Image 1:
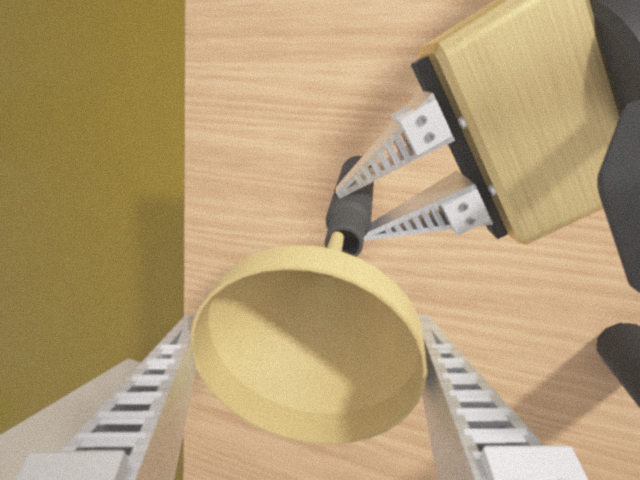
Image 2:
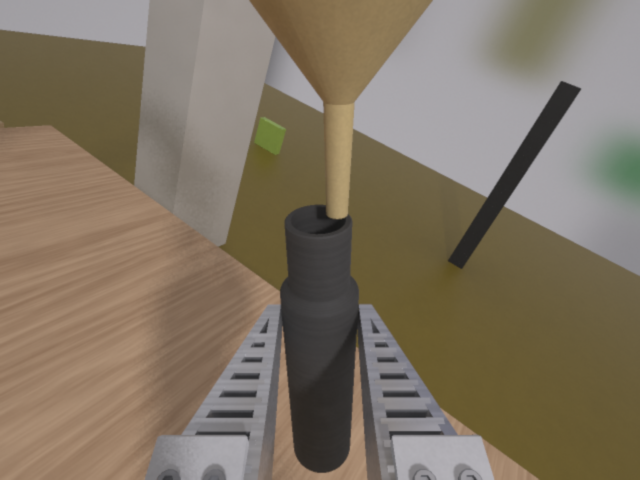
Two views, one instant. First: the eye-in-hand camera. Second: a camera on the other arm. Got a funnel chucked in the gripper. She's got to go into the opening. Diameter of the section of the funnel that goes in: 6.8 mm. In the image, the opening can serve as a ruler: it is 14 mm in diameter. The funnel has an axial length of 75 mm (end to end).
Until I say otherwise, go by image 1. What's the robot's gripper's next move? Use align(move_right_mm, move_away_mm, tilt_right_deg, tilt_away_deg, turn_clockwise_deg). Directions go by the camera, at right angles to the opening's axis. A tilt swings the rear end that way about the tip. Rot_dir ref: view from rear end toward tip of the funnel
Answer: align(3.4, 3.3, 1, 0, 0)
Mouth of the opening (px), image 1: (343, 244)
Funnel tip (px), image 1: (337, 237)
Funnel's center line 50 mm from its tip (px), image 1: (319, 309)
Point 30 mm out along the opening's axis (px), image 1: (336, 282)
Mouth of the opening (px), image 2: (318, 219)
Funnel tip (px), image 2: (337, 213)
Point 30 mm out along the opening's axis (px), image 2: (316, 95)
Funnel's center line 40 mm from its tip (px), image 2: (340, 32)
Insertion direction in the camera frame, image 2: [0.01, 0.84, 0.55]
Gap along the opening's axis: 1 mm
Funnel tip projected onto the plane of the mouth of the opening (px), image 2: (336, 218)
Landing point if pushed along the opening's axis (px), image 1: (337, 236)
